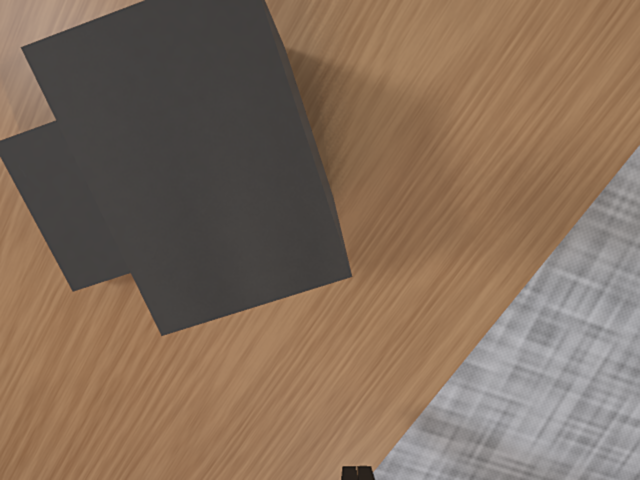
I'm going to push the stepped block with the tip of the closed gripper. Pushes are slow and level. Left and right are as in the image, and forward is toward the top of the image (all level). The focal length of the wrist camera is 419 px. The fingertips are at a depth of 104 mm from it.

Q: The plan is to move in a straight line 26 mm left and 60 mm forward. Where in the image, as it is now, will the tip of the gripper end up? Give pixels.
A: (237, 240)

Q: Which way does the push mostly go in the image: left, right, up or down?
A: up

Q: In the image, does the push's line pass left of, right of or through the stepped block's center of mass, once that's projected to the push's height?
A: Through it

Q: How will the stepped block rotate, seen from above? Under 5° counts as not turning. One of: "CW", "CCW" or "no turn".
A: no turn

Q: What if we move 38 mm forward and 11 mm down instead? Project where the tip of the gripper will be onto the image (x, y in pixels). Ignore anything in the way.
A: (355, 313)

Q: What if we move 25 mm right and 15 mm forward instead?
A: (461, 420)

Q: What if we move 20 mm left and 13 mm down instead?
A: (279, 434)

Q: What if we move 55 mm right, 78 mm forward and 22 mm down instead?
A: (576, 146)

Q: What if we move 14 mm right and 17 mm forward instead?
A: (418, 411)
